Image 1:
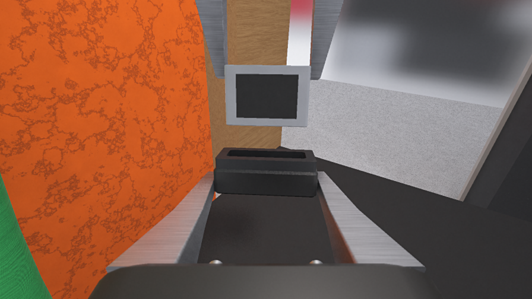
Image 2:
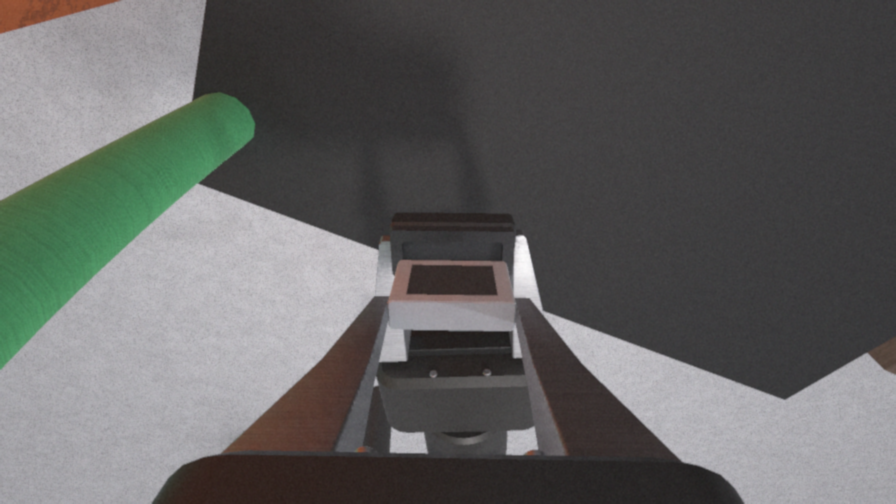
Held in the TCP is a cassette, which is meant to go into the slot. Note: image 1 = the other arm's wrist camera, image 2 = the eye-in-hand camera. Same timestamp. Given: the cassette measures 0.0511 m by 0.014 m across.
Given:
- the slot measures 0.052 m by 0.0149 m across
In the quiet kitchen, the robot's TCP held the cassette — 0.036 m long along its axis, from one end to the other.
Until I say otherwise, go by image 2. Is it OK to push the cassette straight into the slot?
Yes. It's lined up and straight, so push it straight in.
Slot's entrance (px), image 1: (266, 153)
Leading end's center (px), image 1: (266, 124)
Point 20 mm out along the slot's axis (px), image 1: (266, 124)
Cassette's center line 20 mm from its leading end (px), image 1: (267, 92)
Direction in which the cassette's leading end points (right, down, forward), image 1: [-0.01, 0.96, 0.28]
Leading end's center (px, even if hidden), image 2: (452, 273)
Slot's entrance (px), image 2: (452, 254)
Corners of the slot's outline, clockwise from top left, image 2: (401, 241), (503, 242), (501, 268), (403, 266)
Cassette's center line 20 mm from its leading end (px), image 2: (451, 295)
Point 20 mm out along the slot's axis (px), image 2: (452, 273)
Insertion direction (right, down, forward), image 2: [0.01, -0.43, 0.90]
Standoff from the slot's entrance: 20.1 mm
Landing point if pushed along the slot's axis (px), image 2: (452, 254)
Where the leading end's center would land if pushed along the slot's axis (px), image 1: (266, 153)

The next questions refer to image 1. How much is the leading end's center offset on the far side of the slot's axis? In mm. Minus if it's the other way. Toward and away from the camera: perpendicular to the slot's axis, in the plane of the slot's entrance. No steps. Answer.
0.0
